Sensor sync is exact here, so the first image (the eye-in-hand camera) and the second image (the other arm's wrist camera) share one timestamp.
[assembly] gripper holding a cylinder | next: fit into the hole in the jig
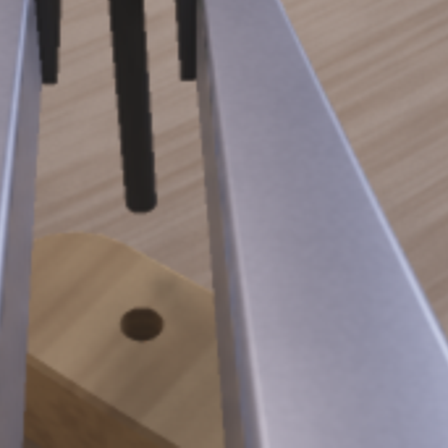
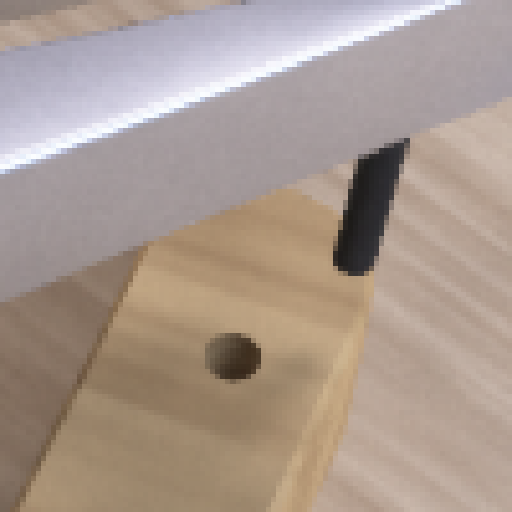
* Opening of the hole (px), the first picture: (141, 324)
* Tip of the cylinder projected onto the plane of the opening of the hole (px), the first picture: (142, 260)
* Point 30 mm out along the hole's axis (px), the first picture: (136, 165)
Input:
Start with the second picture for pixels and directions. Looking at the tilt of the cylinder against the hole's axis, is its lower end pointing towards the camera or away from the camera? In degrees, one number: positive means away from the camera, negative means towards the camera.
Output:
-4
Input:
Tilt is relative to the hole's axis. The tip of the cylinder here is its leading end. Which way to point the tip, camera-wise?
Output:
Away from the camera.
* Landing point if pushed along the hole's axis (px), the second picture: (339, 334)
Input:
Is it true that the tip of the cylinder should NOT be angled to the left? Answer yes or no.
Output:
yes
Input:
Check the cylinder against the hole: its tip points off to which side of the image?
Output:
Left
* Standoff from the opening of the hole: 11.4 mm
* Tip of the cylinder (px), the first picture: (141, 204)
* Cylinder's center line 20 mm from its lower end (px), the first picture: (132, 82)
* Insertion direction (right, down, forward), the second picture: [0.03, 0.45, 0.89]
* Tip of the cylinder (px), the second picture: (353, 262)
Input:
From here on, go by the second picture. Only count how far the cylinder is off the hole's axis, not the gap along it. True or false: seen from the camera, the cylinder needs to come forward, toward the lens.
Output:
True
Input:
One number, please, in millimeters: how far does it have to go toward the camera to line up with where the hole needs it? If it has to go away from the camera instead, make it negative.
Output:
+4.3 mm
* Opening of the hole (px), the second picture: (232, 356)
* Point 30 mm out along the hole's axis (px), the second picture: (258, 154)
